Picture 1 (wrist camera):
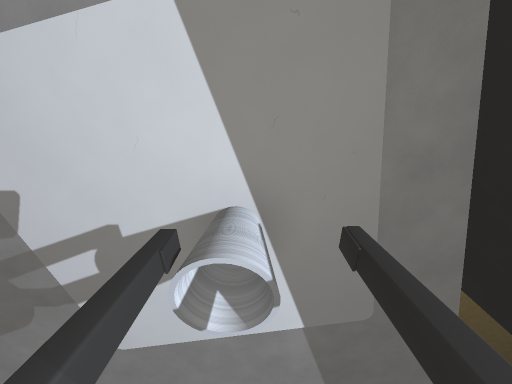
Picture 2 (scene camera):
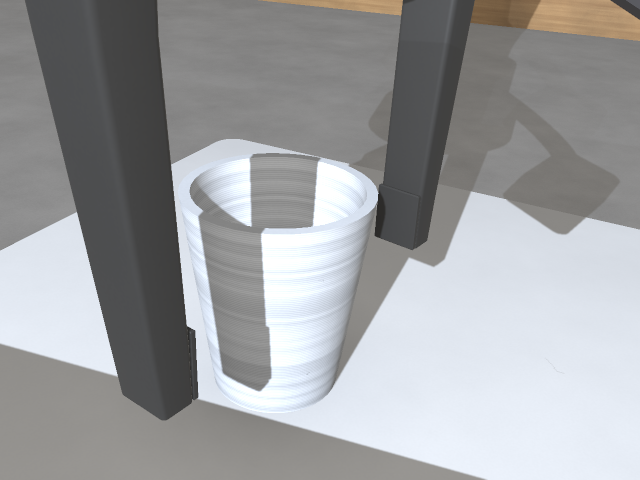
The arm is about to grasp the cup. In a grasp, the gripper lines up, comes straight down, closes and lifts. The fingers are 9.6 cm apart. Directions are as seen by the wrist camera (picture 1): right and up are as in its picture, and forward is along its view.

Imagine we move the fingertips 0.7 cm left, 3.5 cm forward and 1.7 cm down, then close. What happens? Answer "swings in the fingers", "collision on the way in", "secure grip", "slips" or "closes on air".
secure grip
